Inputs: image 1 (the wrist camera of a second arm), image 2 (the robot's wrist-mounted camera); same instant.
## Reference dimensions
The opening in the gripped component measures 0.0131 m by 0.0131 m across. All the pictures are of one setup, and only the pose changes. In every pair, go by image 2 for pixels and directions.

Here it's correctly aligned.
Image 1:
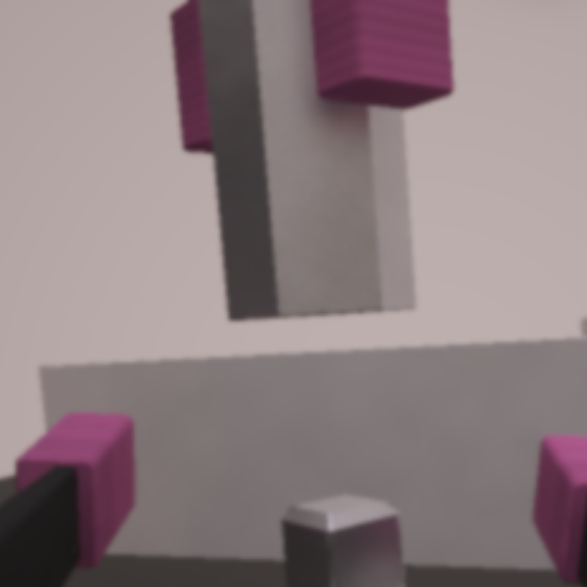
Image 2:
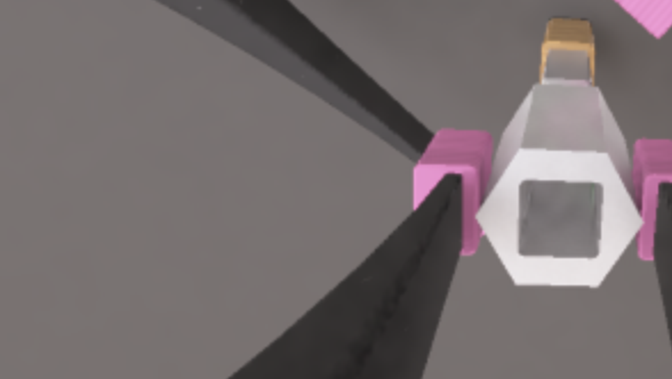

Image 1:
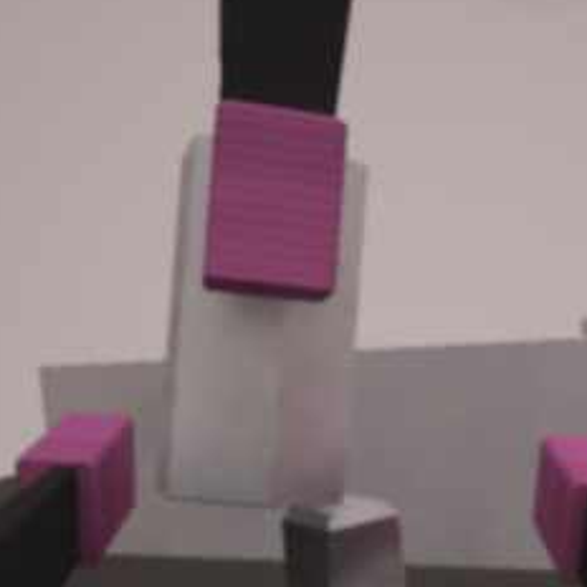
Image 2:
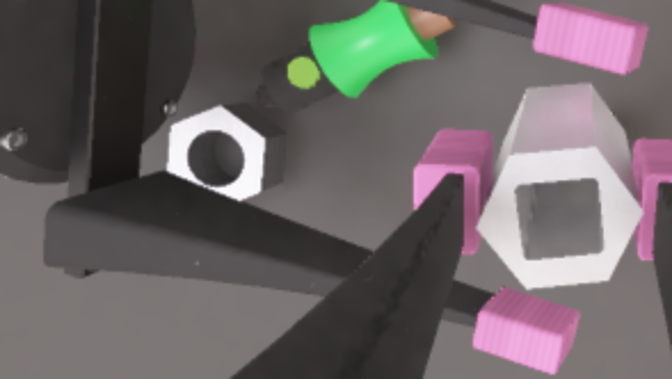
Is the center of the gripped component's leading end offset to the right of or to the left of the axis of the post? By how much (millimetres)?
Left, 3 mm
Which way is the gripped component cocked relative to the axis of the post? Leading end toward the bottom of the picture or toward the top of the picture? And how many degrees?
Up, 10°
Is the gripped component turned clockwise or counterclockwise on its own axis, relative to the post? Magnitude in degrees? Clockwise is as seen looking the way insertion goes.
Clockwise, 18°
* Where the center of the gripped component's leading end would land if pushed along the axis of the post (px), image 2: [565, 134]

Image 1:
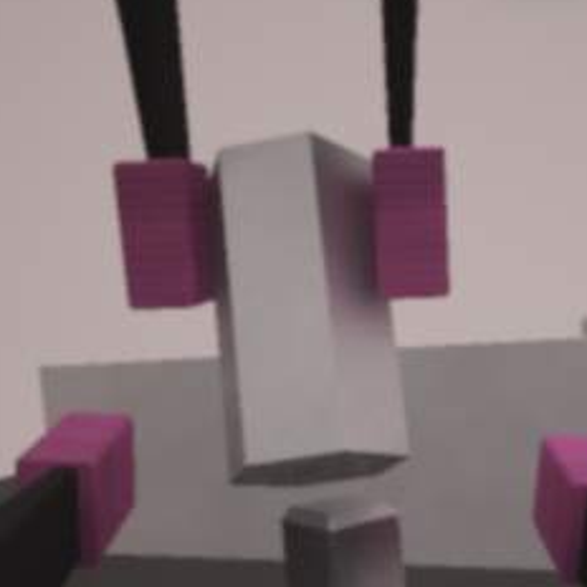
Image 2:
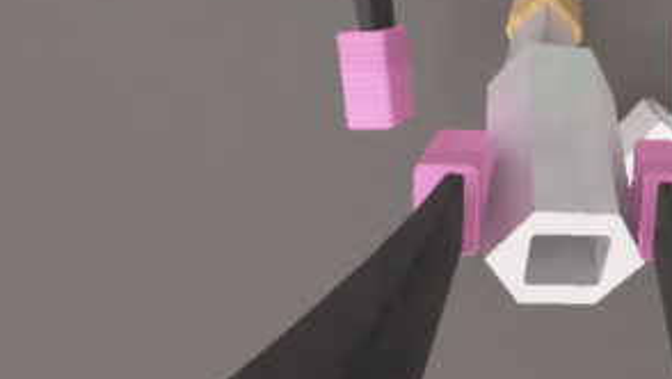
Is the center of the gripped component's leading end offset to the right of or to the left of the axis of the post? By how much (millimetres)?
Right, 2 mm
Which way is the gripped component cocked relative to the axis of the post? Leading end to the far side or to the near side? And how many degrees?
Near side, 19°
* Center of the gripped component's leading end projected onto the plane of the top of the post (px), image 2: [551, 81]

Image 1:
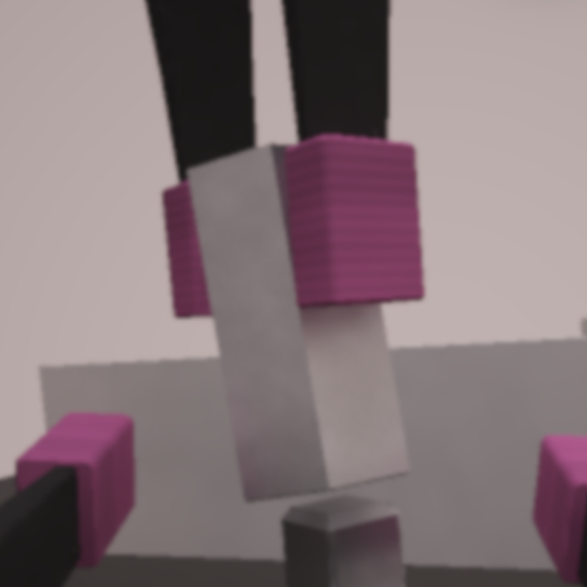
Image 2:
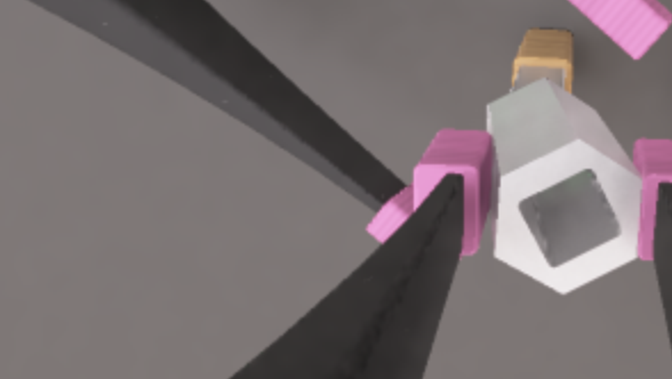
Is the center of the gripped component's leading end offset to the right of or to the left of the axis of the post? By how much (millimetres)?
Right, 2 mm
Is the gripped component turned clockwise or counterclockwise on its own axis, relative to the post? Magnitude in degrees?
Counterclockwise, 27°
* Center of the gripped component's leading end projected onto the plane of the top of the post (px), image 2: [540, 132]

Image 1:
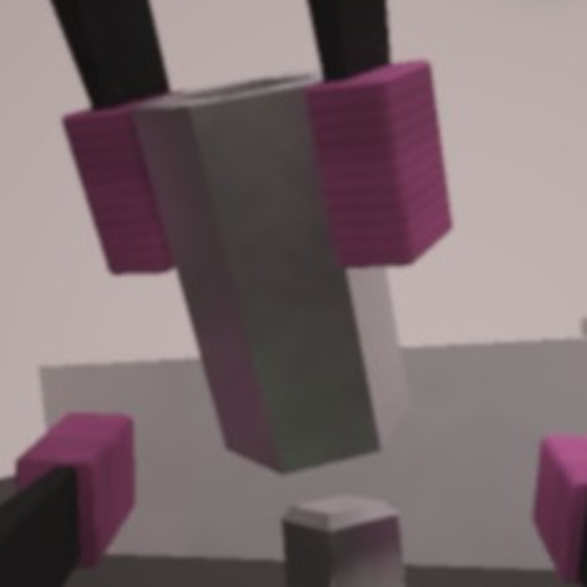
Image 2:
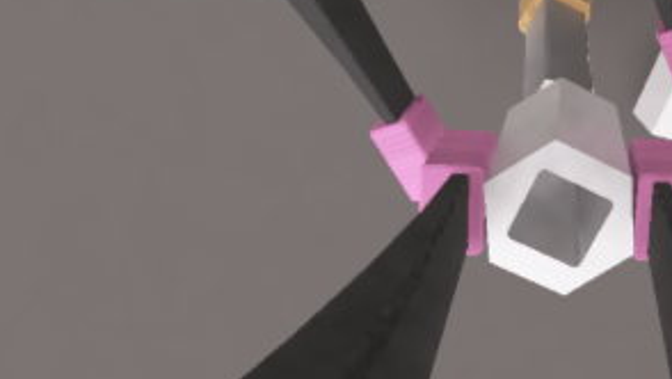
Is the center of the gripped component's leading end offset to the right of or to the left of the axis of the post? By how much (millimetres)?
Right, 1 mm
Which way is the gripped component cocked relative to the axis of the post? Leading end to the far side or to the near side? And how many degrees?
Far side, 20°
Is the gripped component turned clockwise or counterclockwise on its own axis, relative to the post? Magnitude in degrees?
Counterclockwise, 1°
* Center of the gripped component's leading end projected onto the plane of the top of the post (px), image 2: [563, 106]

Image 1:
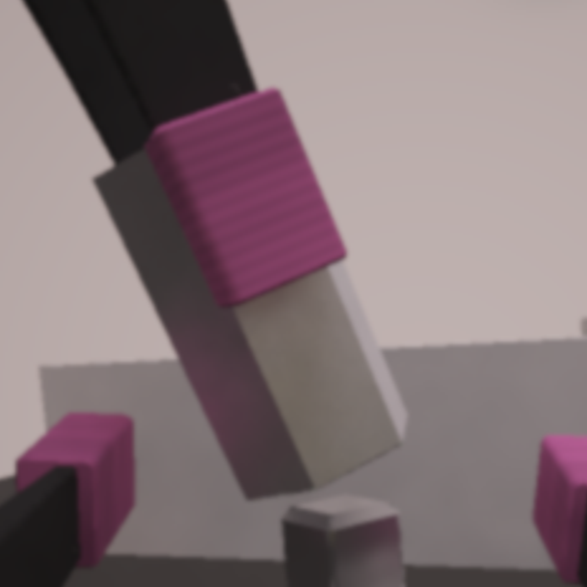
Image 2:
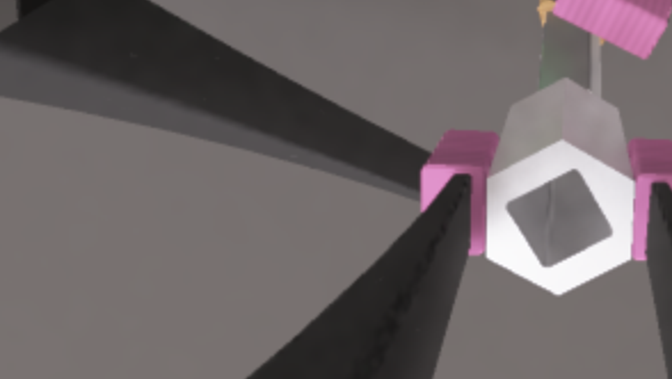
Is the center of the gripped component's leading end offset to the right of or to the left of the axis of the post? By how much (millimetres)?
Left, 1 mm
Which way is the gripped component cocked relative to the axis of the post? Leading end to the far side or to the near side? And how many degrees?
Far side, 20°
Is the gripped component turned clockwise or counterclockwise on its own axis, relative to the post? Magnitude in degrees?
Counterclockwise, 15°
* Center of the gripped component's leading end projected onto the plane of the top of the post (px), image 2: [565, 117]
